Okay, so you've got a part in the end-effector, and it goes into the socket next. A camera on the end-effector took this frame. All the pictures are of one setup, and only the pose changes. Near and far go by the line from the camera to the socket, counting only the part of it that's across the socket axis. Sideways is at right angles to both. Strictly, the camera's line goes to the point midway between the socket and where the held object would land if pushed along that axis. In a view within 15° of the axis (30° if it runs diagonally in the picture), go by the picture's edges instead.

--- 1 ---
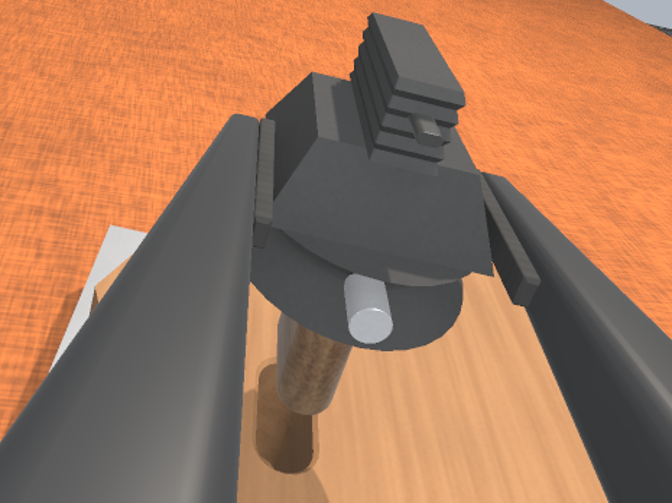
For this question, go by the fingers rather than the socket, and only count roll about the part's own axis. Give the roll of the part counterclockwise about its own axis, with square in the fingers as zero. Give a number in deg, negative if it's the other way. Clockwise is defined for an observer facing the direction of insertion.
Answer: 0

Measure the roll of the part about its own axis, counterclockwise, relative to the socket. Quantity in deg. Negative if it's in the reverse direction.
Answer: 0

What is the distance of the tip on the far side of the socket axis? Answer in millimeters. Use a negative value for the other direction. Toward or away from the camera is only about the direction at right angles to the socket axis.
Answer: 0.2

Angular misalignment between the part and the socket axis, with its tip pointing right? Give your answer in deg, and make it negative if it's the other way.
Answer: 0

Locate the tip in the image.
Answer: [301, 363]

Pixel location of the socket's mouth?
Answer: [285, 410]

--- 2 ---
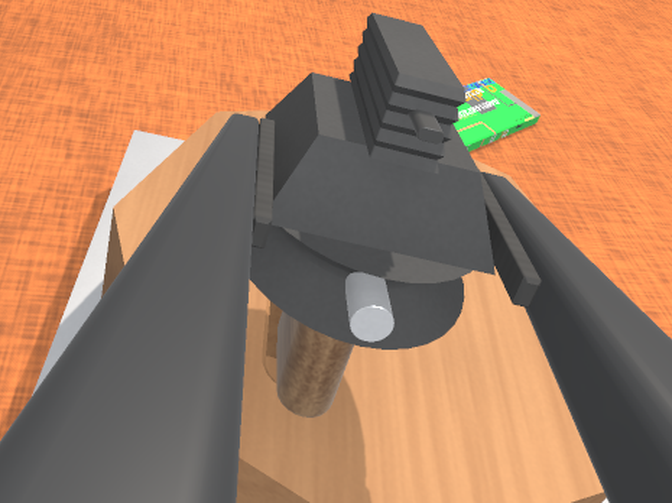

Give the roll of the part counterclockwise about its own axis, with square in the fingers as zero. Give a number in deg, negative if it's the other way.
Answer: 0

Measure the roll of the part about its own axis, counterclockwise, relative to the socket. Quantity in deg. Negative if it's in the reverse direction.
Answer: 0

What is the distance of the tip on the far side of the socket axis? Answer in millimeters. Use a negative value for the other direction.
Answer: -9.1

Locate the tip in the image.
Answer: [302, 365]

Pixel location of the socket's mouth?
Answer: [295, 329]

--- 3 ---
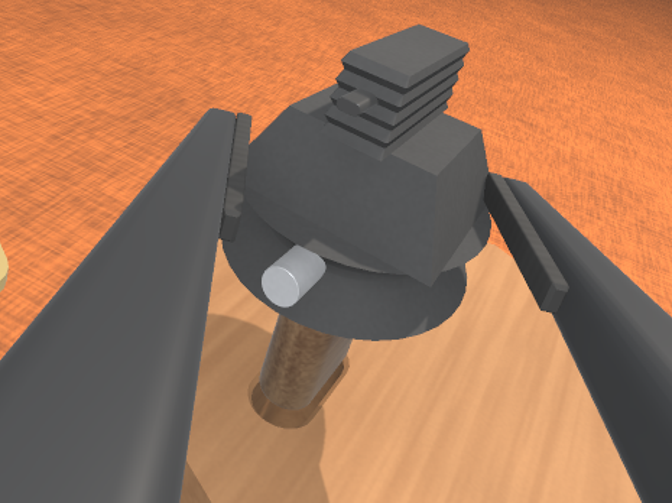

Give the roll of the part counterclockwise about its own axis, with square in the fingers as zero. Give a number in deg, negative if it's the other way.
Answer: -30

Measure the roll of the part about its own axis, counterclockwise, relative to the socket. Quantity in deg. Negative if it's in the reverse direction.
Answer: 0

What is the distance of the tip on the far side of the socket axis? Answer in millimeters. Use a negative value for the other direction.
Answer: -0.2

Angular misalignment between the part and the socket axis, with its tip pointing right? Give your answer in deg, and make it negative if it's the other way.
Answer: 0

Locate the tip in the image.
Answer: [304, 366]

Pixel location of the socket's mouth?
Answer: [301, 375]

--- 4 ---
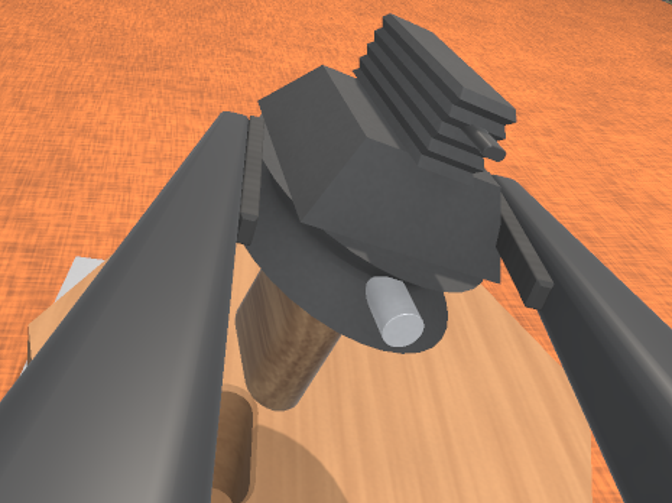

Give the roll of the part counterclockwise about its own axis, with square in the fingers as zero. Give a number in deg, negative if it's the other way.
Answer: 12

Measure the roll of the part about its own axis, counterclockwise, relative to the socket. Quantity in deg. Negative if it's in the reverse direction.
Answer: 12

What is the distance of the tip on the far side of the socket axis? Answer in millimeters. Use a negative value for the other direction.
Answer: 5.7

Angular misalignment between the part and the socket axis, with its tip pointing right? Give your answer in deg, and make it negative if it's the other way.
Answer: -17

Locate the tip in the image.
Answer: [263, 357]

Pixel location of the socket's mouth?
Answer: [222, 441]

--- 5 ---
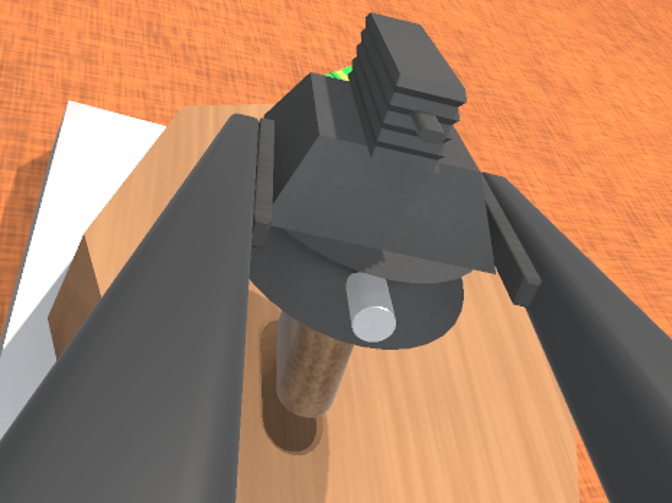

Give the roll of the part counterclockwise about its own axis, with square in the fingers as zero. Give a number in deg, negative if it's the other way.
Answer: 1

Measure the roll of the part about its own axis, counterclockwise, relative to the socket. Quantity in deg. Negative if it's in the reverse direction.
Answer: -9

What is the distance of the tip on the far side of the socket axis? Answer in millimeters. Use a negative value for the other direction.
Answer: -0.1

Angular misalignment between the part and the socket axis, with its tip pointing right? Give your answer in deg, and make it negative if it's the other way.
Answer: 18

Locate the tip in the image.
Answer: [301, 365]

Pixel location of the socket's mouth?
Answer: [289, 379]

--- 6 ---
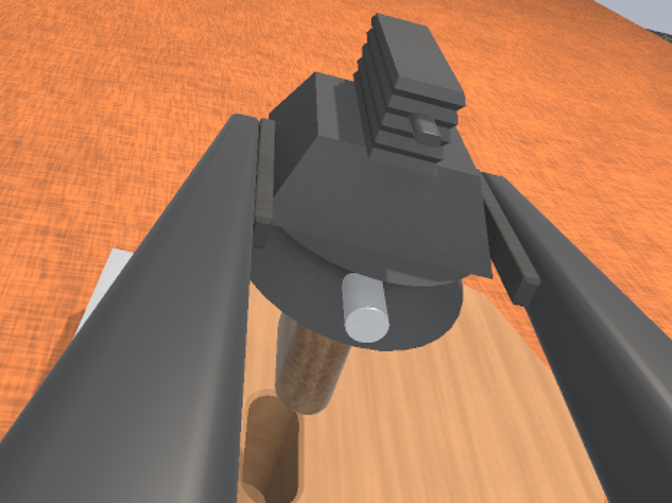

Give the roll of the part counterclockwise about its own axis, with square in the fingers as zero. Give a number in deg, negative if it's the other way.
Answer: -1

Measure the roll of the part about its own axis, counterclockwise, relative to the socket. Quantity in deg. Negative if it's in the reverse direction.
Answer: 0

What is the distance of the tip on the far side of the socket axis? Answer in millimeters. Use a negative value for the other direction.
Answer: 0.0

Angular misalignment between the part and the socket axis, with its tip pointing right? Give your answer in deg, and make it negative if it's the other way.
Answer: -1

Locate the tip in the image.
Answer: [301, 362]

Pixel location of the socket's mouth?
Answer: [273, 443]

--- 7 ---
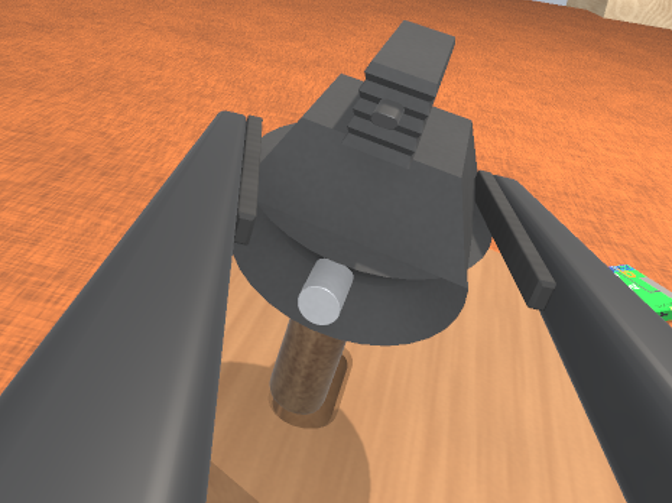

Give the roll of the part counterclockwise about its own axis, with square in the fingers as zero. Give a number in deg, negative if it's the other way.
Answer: -19

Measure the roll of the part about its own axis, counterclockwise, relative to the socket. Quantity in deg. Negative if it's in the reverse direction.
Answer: -1

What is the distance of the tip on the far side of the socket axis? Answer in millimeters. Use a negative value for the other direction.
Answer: -2.1

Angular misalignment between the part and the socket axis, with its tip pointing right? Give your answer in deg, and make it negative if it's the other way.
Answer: -7

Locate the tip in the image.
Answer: [307, 366]

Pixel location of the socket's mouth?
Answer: [312, 377]

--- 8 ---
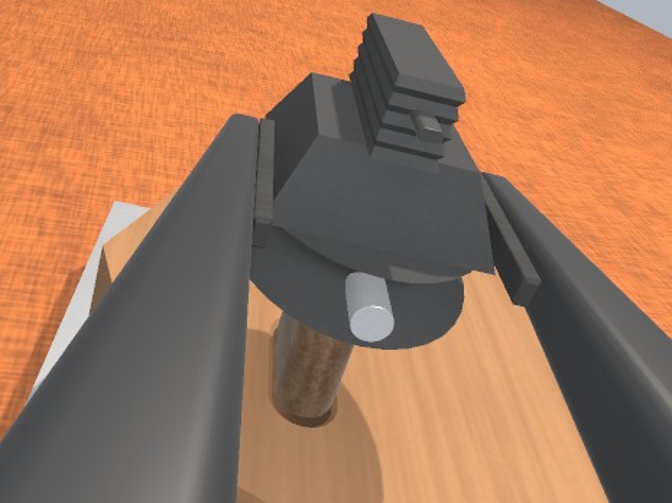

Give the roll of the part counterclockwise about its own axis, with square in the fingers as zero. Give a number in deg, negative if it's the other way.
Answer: 0

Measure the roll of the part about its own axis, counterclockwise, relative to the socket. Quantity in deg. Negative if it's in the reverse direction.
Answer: 0

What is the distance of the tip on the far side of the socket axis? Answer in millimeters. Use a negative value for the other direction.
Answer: 0.0

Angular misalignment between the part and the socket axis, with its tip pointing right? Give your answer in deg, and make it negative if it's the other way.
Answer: 0

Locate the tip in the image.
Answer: [302, 365]

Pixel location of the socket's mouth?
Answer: [301, 366]
